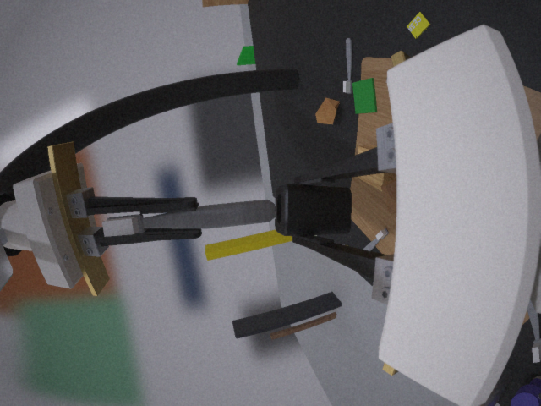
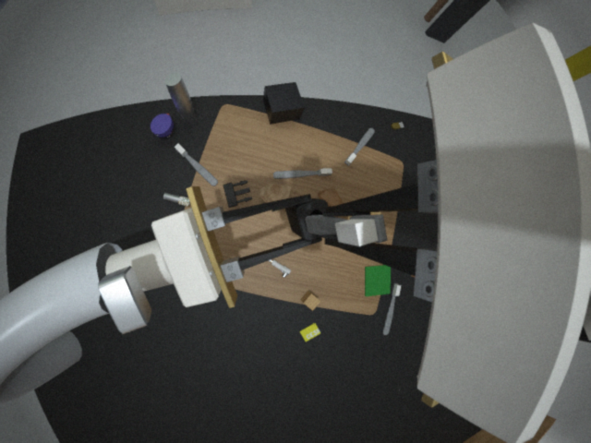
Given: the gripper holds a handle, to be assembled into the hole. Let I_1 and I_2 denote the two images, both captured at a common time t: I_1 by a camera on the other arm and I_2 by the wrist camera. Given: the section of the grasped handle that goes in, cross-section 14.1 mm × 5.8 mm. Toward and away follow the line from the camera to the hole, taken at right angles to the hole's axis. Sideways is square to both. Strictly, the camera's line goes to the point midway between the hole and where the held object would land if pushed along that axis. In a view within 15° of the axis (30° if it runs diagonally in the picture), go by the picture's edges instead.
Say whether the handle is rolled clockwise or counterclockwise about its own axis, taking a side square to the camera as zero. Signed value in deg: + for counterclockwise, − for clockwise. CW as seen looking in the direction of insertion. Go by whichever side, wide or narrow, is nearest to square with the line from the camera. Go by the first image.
-7
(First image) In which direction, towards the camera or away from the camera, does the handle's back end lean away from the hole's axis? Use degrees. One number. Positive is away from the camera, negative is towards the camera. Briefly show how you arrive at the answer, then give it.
If it were straight, the handle would be seen about 77° from end-on
It's seen about 78° from end-on
Its back end leans 78 - 77 = 1° away from the camera, so its leading end points towards the camera
So: 1
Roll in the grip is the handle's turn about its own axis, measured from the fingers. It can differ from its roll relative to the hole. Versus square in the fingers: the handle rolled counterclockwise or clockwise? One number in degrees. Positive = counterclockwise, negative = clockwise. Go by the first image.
14
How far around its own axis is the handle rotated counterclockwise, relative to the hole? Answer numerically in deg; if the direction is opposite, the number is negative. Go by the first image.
-5
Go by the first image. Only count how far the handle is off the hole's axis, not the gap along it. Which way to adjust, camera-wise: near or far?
Far.
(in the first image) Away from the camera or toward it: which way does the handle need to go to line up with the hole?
away
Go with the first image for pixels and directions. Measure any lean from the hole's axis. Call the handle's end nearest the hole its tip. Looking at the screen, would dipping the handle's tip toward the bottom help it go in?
Yes
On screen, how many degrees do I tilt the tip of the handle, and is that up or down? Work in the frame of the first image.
7°, down
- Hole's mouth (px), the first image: (279, 208)
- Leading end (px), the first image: (274, 210)
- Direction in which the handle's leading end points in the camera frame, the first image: [0.97, -0.10, 0.21]
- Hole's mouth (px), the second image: (317, 221)
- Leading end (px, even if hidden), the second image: (308, 224)
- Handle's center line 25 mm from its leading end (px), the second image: (318, 225)
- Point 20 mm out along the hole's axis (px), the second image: (326, 224)
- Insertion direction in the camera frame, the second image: [-0.26, -0.13, 0.96]
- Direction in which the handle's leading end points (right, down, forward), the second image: [-0.24, -0.02, 0.97]
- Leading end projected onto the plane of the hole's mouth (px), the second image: (306, 223)
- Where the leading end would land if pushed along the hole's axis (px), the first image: (283, 210)
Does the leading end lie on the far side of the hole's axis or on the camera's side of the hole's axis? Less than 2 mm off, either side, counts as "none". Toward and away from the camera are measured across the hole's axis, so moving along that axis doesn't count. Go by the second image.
Camera's side
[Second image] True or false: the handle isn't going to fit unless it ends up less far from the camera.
False
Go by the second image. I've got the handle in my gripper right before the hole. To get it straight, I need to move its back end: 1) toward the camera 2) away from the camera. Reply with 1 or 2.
2
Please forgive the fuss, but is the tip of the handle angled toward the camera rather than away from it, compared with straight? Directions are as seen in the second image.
No
